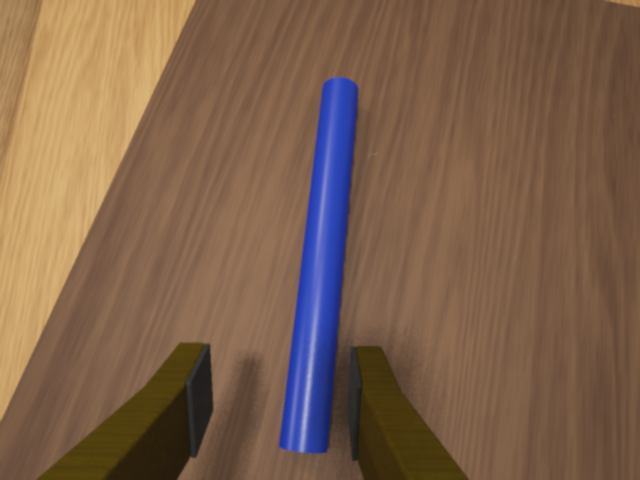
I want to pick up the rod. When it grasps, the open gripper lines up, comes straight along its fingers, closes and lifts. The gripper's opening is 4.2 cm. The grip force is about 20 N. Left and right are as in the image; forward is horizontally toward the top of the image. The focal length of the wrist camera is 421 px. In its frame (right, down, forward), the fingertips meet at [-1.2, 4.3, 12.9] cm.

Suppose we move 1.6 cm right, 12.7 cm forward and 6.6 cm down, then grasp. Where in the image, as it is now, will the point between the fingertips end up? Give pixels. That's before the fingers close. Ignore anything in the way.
[325, 139]

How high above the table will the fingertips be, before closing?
1.2 cm

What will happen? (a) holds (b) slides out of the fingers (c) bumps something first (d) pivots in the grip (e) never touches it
a

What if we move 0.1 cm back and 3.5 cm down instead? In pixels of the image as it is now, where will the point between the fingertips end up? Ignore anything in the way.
[286, 382]

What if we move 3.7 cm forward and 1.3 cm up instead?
[281, 249]

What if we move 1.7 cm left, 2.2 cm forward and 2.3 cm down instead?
[241, 318]

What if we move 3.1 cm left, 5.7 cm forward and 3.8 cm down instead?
[219, 242]

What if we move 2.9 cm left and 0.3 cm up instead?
[182, 378]

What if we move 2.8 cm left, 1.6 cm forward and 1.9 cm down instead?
[208, 332]

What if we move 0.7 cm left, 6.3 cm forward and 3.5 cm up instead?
[254, 135]
